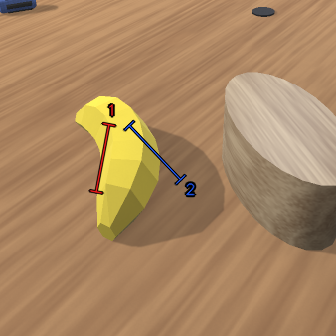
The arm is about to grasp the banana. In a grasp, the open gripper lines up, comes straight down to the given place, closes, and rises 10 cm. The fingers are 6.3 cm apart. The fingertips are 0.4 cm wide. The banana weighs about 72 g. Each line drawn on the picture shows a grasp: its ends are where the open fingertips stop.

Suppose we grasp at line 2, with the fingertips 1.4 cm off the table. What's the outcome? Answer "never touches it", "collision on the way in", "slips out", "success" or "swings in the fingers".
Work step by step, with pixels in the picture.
Open fingertips: [129, 125] and [180, 179]
Way in: a finger hits the banana at [126, 106].
Answer: collision on the way in
